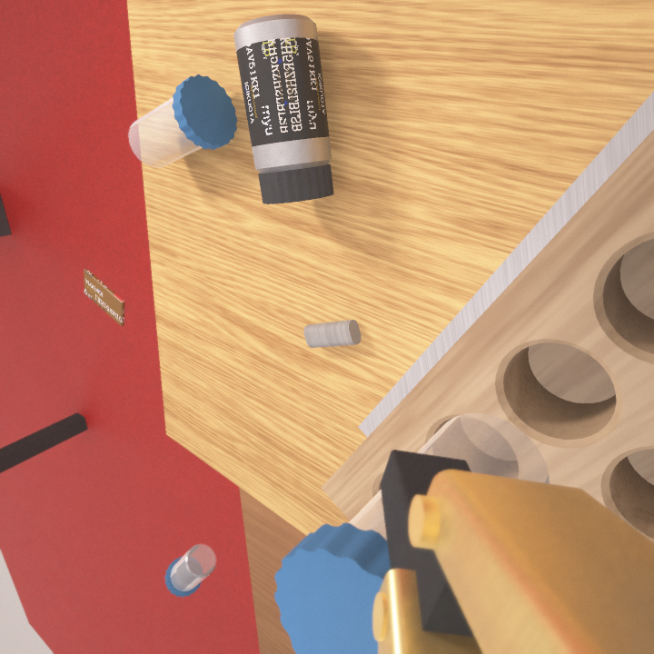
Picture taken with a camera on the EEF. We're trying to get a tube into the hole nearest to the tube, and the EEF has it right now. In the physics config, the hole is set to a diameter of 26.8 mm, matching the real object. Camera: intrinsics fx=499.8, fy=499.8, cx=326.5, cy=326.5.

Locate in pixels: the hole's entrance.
(554, 394)
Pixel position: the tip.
(489, 464)
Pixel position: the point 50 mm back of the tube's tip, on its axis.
(363, 639)
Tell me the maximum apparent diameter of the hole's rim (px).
118 px
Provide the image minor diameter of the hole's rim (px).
92 px
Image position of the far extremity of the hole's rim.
(529, 430)
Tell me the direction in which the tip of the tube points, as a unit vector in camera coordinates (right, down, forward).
[0.60, -0.29, 0.74]
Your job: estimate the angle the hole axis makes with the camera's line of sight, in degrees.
30 degrees
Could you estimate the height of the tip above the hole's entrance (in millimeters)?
30 mm
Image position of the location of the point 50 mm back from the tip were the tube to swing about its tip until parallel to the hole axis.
(359, 647)
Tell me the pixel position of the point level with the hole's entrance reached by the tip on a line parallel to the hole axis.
(532, 403)
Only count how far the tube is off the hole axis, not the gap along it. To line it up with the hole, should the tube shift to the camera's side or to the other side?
the camera's side
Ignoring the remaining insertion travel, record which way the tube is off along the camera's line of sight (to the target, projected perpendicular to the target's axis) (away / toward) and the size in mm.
Away, 5 mm
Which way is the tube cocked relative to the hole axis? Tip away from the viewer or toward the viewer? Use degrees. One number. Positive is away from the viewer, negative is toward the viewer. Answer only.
3
